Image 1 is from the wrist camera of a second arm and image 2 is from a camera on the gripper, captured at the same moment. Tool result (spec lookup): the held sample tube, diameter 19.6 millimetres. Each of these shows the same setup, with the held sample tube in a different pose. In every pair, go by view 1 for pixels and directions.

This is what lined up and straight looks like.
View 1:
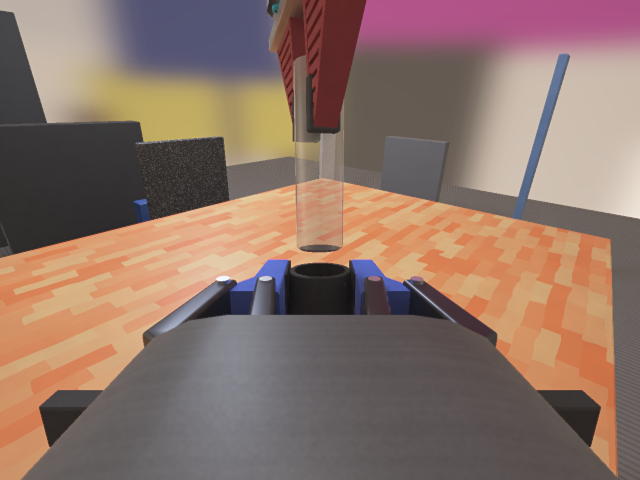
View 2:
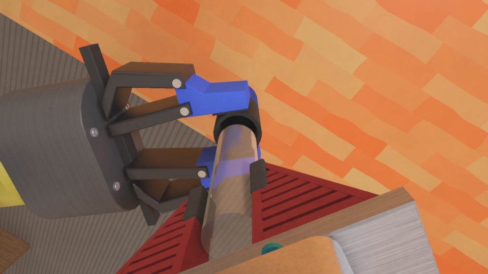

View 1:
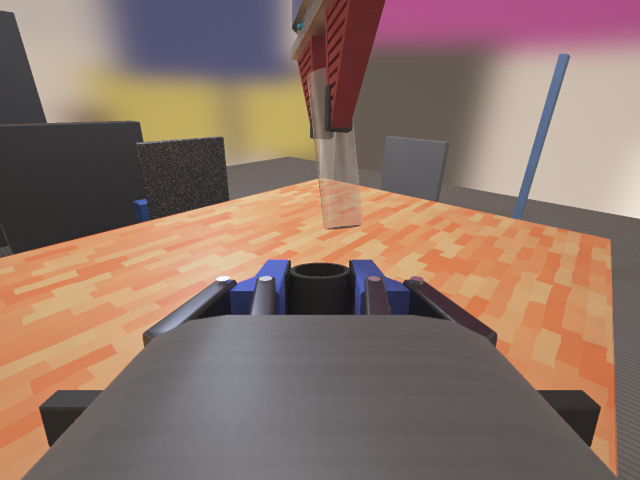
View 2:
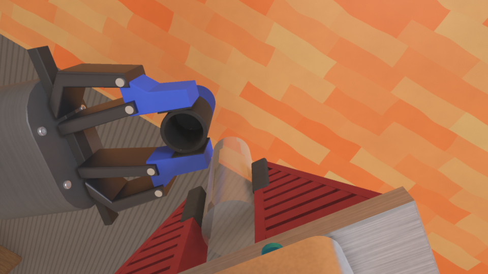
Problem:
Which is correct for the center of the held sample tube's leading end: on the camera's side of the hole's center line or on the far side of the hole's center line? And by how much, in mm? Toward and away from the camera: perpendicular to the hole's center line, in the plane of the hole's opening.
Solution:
far side, 26 mm
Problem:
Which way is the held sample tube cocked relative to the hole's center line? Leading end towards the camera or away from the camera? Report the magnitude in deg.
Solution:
towards, 3.2 degrees
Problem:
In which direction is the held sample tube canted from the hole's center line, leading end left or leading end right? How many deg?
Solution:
right, 6.1 degrees
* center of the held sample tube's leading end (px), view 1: (343, 227)
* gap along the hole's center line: 15 mm

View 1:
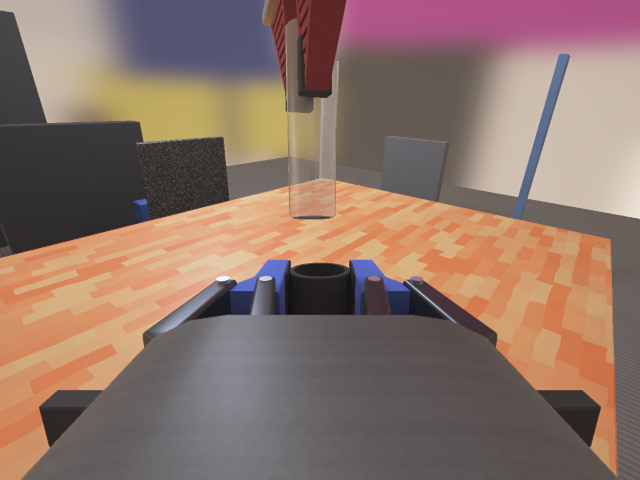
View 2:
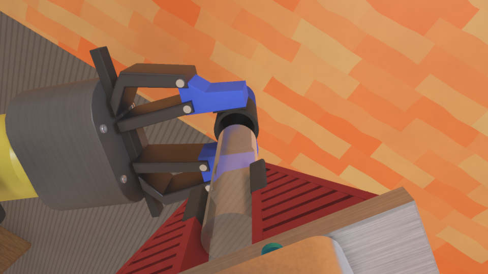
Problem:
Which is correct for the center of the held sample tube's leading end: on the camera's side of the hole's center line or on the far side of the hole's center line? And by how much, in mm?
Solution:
far side, 2 mm
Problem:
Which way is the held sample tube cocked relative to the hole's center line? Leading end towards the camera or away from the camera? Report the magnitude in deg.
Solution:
0.0 degrees
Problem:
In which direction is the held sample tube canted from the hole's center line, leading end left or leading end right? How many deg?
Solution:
0.0 degrees
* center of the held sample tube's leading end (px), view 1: (312, 217)
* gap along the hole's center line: 22 mm

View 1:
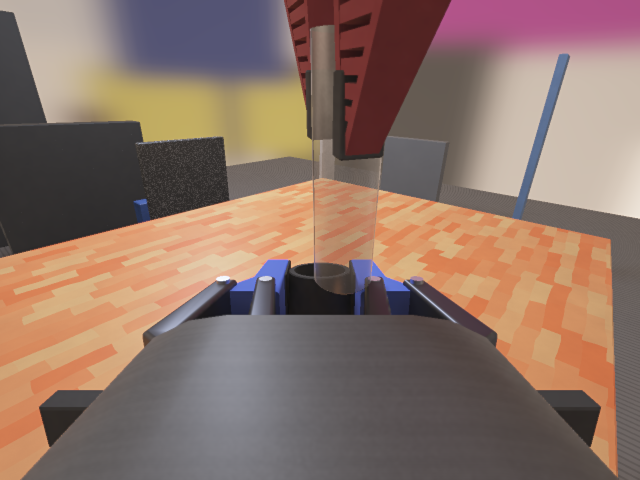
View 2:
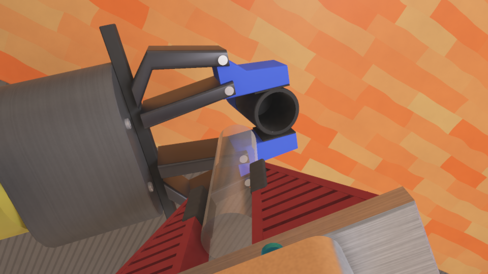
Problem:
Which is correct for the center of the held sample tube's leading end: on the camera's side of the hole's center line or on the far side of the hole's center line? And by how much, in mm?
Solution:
camera's side, 25 mm
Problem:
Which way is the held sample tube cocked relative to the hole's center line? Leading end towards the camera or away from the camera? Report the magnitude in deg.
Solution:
away, 18.6 degrees
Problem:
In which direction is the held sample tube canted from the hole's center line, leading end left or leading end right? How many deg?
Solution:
left, 0.6 degrees
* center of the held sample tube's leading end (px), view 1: (342, 278)
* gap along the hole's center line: 4 mm
